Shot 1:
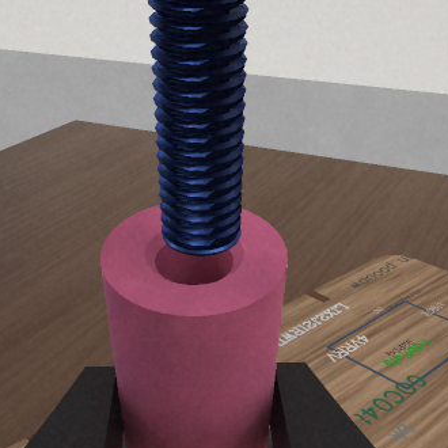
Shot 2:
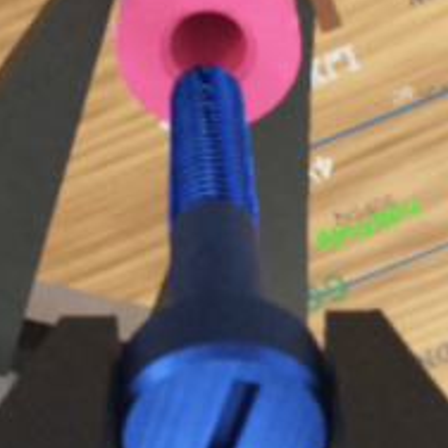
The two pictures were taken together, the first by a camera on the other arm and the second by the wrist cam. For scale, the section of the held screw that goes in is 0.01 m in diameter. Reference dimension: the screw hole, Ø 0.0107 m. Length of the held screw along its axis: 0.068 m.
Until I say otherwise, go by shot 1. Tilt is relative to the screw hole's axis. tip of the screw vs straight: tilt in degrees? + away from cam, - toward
-3°

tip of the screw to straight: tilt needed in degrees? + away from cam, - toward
+3°

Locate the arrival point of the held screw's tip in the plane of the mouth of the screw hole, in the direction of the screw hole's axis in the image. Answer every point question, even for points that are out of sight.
[201, 271]

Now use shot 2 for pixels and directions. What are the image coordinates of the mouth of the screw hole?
[208, 51]

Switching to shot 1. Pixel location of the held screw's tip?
[201, 235]

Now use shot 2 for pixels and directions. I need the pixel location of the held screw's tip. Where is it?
[206, 96]

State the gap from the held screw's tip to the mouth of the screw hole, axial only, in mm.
5.6

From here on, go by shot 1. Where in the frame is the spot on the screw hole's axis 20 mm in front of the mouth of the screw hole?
[192, 110]

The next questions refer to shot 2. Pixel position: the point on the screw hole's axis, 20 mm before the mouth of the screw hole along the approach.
[210, 124]

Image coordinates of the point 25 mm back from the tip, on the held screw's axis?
[211, 190]

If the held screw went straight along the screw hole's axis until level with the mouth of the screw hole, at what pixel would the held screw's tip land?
[206, 77]

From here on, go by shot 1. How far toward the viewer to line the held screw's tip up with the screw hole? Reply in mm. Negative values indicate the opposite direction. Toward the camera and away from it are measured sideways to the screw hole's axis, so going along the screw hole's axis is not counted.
-3.9

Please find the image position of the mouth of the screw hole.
[194, 252]

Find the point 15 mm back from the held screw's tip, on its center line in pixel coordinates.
[199, 118]
